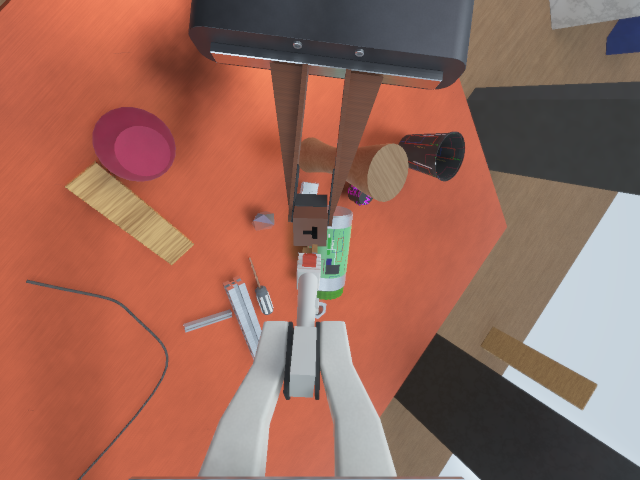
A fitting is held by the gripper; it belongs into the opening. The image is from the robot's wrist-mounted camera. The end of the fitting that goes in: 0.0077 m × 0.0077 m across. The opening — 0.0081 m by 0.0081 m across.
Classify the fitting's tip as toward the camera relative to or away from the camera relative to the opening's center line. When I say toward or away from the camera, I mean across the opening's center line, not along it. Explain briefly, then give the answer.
Tip at [309, 249], opening at [310, 232]
Gap along the axis ≈ 9.0 mm
Pushed straight in, it lands at [310, 239]
Its miss has a component of 6.8 px away from the camera
Scale that way ≈ 1.45 px/mm
Offset = 6.8 / 1.45 = 4.7 mm
Answer: away
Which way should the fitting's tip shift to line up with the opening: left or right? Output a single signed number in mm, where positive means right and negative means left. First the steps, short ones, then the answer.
Tip at [309, 249], opening at [310, 232]
Gap along the axis ≈ 9.0 mm
Pushed straight in, it lands at [310, 239]
Its miss has a component of 0.8 px right
Scale that way ≈ 1.79 px/mm
Offset = 0.8 / 1.79 = 0.4 mm
Answer: -0.4
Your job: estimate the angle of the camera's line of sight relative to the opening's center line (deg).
35 degrees
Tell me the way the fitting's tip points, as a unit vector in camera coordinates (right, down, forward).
[0.00, -0.59, 0.81]
